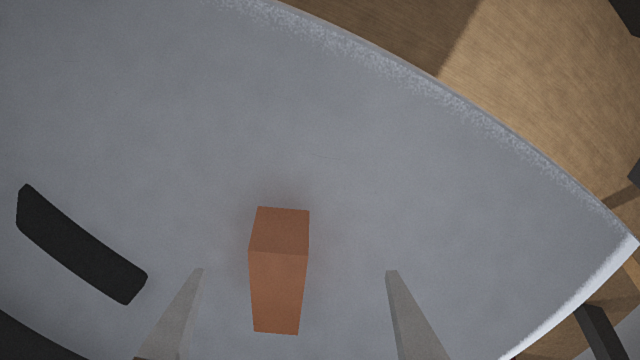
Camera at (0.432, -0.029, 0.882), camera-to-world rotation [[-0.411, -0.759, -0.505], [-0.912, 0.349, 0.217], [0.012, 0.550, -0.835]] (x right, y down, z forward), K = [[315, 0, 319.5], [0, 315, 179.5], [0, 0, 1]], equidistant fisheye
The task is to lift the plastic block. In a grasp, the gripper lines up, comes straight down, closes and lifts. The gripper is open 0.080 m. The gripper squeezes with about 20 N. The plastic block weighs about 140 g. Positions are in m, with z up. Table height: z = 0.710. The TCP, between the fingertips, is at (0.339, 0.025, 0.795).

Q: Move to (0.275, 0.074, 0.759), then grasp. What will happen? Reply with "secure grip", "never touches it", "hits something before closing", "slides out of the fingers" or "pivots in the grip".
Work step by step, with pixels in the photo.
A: Open fingertips: (220, 303) and (334, 306)
Their height above the table: 0.049 m
Way in: clear.
Between the pads: nothing. They close 0.006 m short of it.
Answer: never touches it

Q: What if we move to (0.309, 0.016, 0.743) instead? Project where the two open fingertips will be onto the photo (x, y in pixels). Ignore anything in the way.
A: (267, 232) and (398, 231)

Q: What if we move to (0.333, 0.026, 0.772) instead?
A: (221, 246) and (378, 246)

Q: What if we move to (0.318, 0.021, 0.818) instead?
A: (229, 337) and (413, 335)

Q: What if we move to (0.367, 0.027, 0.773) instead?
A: (177, 199) and (352, 199)
